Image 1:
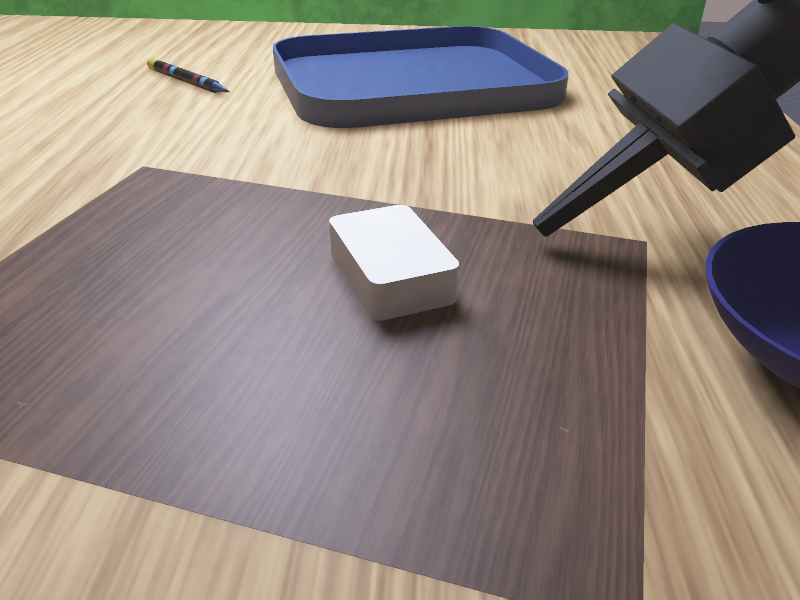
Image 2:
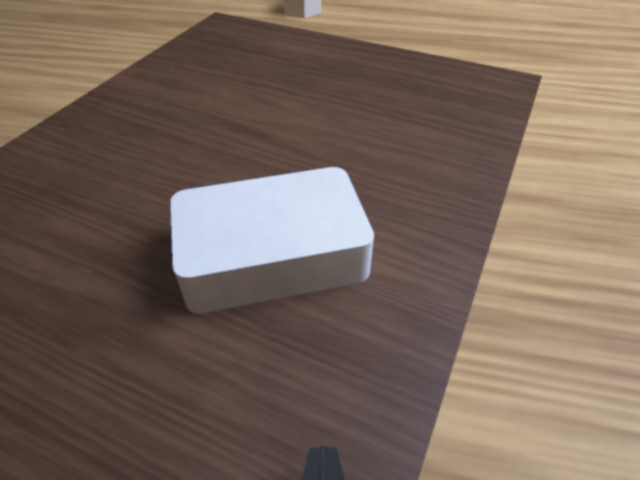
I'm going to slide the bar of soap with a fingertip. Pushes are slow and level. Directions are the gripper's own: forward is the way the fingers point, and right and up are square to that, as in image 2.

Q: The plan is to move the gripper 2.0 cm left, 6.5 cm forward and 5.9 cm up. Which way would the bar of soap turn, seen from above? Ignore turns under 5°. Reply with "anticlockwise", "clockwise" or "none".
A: none

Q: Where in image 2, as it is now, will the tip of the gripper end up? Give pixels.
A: (278, 256)

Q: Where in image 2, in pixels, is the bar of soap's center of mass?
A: (270, 235)
